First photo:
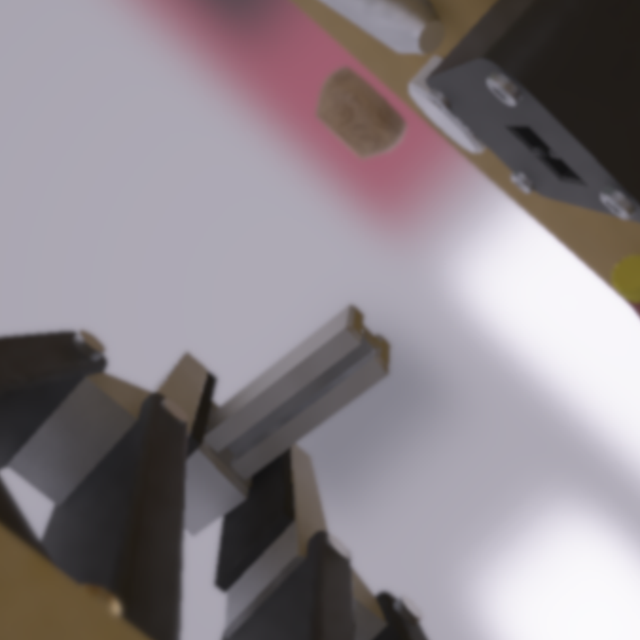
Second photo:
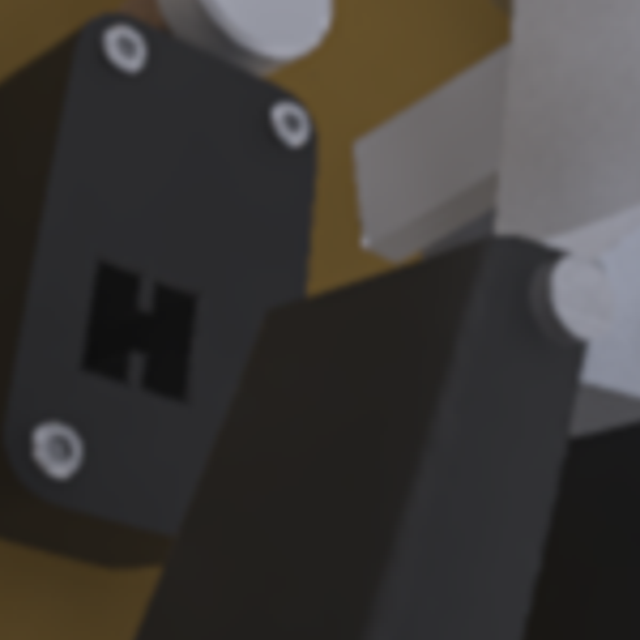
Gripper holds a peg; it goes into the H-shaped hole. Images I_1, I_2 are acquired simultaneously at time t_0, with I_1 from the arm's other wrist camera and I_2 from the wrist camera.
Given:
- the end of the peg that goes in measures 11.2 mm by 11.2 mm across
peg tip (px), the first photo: (372, 335)
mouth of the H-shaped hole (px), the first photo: (545, 155)
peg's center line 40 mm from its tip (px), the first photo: (212, 457)
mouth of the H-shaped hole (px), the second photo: (144, 330)
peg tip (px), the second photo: (398, 220)
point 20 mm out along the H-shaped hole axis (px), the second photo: (253, 289)
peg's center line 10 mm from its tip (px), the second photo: (482, 169)
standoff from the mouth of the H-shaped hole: 41.8 mm
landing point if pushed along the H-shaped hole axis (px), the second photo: (144, 322)
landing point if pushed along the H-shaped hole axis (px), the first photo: (544, 156)
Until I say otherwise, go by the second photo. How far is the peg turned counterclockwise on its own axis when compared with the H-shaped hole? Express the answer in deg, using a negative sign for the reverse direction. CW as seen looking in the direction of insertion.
0
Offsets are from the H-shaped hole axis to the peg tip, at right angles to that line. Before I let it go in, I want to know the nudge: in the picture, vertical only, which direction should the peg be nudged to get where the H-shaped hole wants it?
Down
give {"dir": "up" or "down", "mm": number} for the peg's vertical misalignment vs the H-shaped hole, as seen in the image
{"dir": "up", "mm": 0.9}
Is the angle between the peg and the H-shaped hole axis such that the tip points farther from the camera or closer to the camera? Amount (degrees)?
closer, 12°
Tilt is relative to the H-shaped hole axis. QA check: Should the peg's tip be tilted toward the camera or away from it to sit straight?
The tip should be tilted 12° away from the camera.
